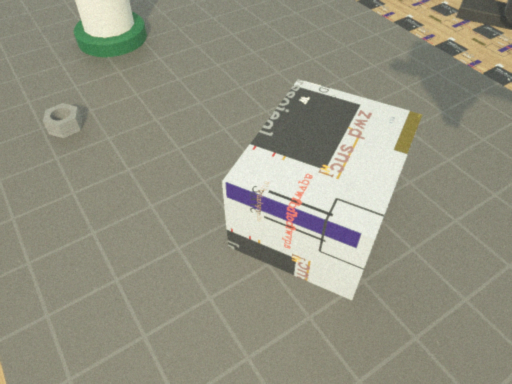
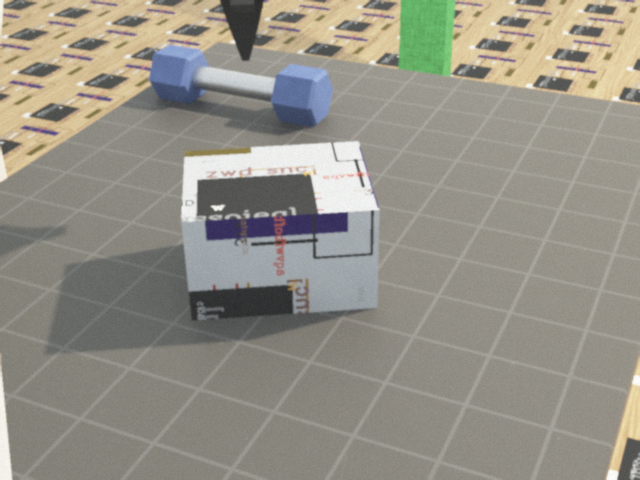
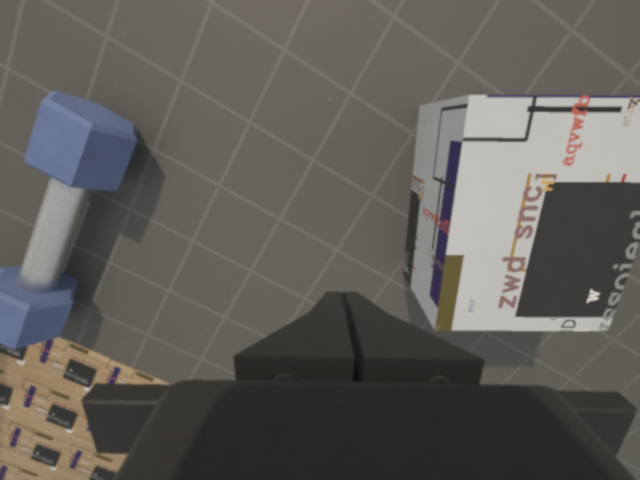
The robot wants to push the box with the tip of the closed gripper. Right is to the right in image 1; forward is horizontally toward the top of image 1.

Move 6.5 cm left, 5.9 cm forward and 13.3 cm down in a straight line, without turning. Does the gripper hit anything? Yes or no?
Yes
